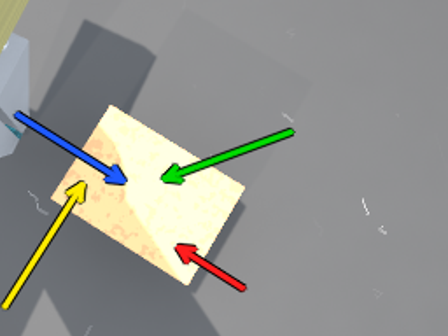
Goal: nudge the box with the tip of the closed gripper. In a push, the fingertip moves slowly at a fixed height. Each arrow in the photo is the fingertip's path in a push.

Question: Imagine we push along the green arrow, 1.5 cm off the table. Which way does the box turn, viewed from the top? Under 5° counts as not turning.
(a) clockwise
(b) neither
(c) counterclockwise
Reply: b
